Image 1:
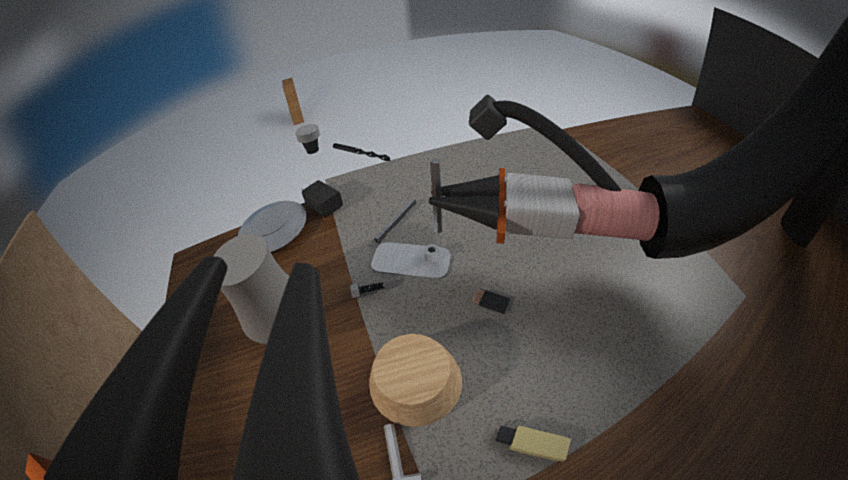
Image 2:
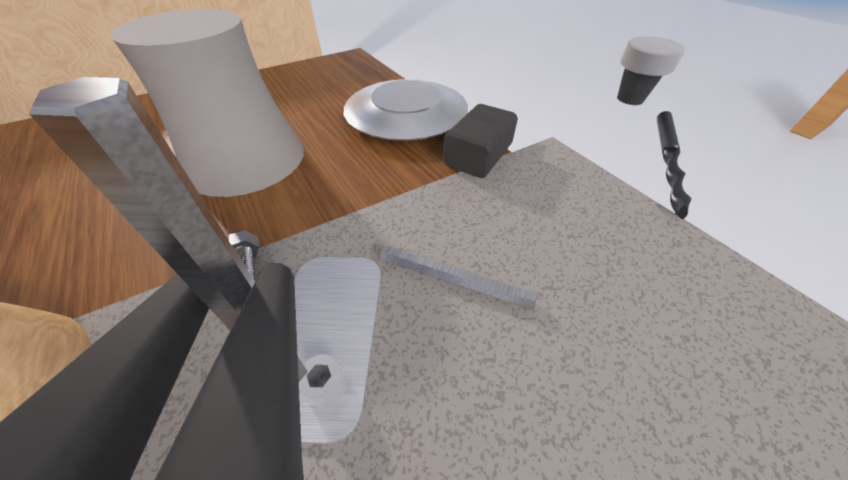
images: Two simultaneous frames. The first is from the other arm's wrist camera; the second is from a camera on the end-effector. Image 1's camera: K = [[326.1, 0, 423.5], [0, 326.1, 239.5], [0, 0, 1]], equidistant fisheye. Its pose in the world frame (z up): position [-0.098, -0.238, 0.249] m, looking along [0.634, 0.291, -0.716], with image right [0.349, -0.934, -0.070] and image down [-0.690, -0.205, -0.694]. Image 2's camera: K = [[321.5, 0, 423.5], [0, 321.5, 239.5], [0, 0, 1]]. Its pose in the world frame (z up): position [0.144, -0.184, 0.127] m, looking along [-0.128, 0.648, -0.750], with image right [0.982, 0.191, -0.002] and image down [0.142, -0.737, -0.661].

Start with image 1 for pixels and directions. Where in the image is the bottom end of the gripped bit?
(438, 230)
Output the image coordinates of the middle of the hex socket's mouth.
(431, 249)
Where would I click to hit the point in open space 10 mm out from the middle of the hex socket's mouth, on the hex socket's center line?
(431, 242)
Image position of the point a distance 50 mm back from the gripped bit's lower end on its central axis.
(436, 185)
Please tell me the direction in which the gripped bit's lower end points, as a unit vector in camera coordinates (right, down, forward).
[0.06, 0.72, 0.69]
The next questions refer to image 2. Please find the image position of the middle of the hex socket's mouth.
(318, 375)
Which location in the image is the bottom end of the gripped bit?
(292, 371)
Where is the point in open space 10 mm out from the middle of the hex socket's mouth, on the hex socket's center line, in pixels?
(311, 365)
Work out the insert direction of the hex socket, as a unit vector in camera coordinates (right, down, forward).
[0.00, 0.66, 0.75]
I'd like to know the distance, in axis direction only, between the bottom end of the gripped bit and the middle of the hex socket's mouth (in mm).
25.6 mm
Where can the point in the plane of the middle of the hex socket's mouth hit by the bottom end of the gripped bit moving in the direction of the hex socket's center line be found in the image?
(317, 399)
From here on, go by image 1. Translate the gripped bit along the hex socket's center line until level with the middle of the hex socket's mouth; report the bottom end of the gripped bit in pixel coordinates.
(439, 249)
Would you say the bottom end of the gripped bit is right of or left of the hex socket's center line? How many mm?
Right, 7.6 mm
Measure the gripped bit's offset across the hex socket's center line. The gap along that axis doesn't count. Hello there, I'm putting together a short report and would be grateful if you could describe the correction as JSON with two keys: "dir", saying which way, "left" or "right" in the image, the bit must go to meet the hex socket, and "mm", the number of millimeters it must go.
{"dir": "left", "mm": 7.6}
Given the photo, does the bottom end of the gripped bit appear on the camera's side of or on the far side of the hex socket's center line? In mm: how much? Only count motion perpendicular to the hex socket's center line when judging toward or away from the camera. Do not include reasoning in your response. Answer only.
Camera's side, 0.4 mm
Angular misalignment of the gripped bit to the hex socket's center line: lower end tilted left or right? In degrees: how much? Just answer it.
0°
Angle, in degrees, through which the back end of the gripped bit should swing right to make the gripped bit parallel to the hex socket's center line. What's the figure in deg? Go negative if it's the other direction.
0
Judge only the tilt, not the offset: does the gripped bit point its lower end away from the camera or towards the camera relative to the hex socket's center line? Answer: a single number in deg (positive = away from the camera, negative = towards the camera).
-2
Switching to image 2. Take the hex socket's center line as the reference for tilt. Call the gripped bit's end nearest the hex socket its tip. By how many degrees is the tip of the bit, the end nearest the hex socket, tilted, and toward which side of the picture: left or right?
2° to the left
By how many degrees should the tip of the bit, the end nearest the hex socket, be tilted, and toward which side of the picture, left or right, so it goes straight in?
2° to the right
